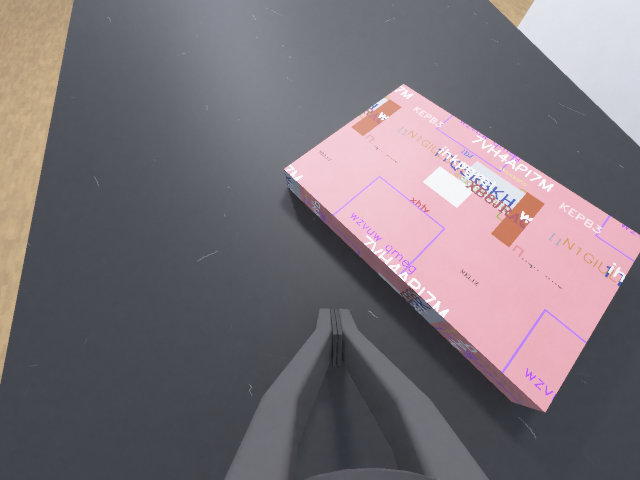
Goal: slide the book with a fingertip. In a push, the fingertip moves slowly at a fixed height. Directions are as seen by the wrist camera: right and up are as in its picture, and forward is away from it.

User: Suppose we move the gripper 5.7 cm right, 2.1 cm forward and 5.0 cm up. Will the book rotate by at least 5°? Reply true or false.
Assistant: false
